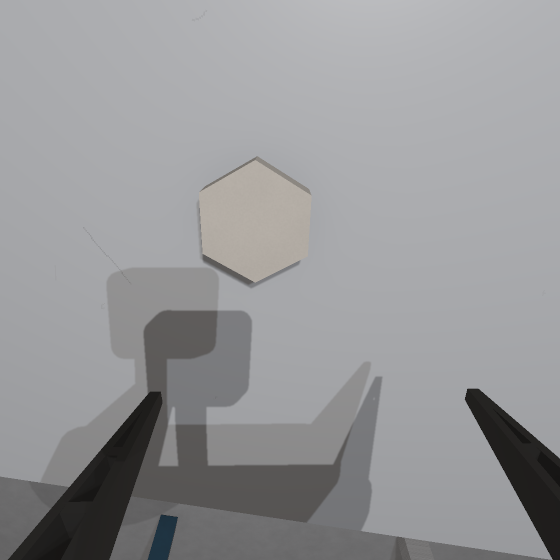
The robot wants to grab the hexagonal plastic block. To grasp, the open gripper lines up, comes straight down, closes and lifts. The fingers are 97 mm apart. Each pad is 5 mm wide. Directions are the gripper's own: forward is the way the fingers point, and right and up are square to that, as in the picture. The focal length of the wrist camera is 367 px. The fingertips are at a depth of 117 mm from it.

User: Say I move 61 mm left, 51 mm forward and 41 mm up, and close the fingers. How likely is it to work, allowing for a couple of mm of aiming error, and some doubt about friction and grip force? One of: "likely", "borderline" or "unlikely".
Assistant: unlikely

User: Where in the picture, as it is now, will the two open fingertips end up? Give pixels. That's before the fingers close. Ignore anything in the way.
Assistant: (30, 229) and (273, 226)

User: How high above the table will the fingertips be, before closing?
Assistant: 9 mm
